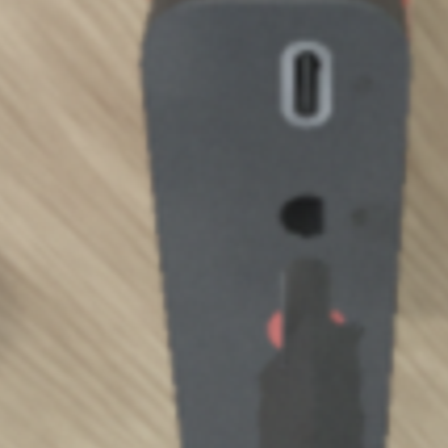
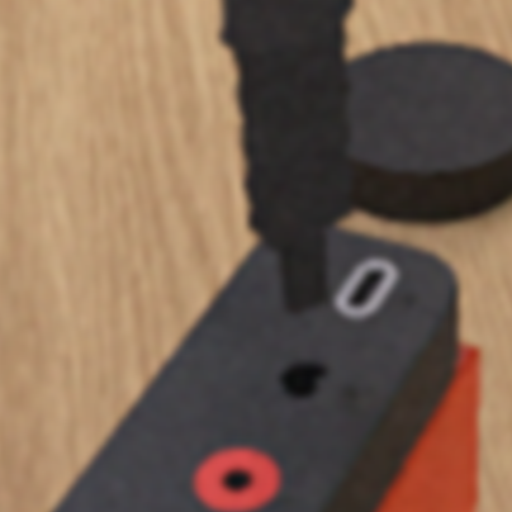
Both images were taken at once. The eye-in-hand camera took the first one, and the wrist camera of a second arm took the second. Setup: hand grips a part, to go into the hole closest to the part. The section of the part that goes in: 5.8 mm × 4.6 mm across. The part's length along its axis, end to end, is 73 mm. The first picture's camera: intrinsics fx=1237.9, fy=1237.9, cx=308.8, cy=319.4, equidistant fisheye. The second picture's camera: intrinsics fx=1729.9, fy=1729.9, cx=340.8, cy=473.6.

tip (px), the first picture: (307, 275)
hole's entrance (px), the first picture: (307, 217)
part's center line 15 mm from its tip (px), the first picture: (308, 374)
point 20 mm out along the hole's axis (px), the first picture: (306, 336)
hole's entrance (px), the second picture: (305, 379)
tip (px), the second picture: (304, 301)
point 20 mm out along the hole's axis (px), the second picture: (295, 253)
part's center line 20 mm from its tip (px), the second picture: (296, 165)
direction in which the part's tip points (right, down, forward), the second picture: [0.03, 0.69, 0.73]
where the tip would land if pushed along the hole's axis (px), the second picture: (309, 373)
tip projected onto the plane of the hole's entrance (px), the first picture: (307, 209)
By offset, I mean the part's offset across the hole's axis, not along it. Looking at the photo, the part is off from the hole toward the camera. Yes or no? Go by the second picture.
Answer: No
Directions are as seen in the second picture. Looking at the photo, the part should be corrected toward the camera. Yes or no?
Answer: Yes
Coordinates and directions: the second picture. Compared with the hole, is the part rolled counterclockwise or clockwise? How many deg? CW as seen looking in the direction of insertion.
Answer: clockwise, 30.6 degrees
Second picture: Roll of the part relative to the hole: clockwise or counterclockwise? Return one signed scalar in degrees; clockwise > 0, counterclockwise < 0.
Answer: 30.6
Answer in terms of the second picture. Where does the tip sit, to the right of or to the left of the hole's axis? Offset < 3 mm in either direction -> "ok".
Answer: ok
